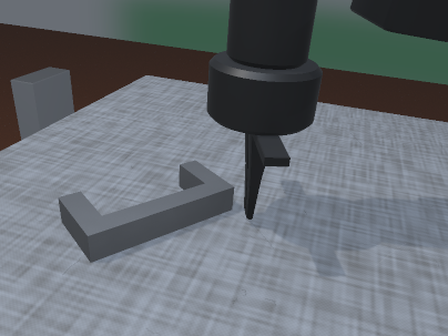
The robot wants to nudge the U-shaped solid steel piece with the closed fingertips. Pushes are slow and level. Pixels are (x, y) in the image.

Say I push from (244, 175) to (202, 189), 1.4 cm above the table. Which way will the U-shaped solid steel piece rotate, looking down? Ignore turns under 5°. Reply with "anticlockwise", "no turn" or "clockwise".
no turn
